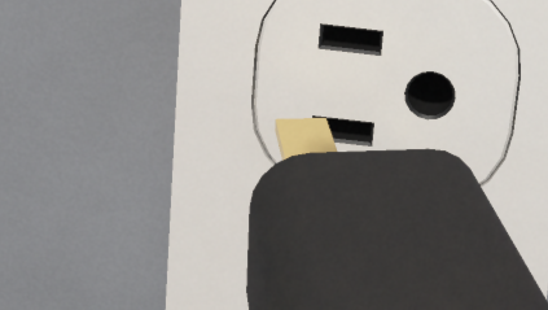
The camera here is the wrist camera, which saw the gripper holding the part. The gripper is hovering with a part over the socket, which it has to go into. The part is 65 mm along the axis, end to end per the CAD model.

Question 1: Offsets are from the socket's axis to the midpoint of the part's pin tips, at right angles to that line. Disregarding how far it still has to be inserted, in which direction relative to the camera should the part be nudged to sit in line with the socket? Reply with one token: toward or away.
toward
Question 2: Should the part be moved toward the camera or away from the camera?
toward the camera
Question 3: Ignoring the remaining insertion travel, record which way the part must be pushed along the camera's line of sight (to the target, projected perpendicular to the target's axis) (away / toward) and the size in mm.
Toward, 10.3 mm
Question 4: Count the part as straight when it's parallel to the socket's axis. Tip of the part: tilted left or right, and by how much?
Left by 17°
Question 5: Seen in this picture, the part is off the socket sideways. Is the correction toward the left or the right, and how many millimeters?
Toward the right, 2.9 mm
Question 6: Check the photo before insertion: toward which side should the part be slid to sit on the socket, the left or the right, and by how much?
The right, 2.9 mm
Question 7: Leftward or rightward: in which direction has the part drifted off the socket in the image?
Leftward
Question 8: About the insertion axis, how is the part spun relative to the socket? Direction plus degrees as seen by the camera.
CCW 2°
